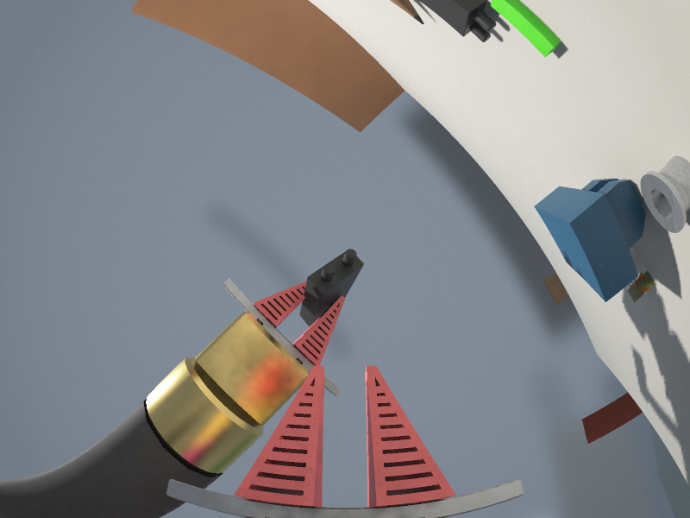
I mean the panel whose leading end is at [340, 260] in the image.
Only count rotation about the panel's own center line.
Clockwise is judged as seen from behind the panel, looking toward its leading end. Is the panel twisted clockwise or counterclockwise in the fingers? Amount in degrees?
9° counterclockwise
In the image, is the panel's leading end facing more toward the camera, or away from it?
toward
